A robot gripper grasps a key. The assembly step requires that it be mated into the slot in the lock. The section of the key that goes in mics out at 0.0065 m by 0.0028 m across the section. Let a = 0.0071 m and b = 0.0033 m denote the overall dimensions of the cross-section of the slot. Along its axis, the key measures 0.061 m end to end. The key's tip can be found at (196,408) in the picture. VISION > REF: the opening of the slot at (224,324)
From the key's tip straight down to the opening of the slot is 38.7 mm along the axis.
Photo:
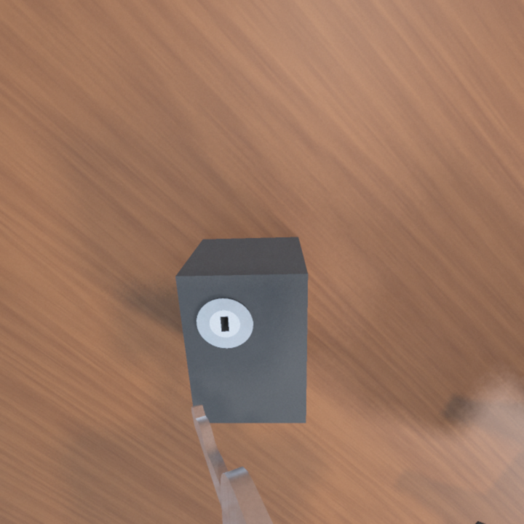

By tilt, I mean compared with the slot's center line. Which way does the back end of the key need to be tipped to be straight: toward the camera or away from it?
The back end needs to be tipped away from the camera.
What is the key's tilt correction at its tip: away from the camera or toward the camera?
The tip needs 14.5° toward the camera.
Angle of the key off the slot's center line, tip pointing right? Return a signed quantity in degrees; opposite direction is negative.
-22.5
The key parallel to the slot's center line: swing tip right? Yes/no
Yes
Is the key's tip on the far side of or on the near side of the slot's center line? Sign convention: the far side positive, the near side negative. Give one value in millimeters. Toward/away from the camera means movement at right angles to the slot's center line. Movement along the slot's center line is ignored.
6.6
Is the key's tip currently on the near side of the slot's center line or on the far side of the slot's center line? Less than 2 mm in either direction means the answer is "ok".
Far side
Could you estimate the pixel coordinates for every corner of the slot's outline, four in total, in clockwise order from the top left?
(220,316), (228,316), (229,331), (221,331)
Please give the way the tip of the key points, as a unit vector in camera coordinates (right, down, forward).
[-0.40, -0.20, 0.89]
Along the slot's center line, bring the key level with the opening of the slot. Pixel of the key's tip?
(217,336)
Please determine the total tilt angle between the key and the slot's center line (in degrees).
26.6
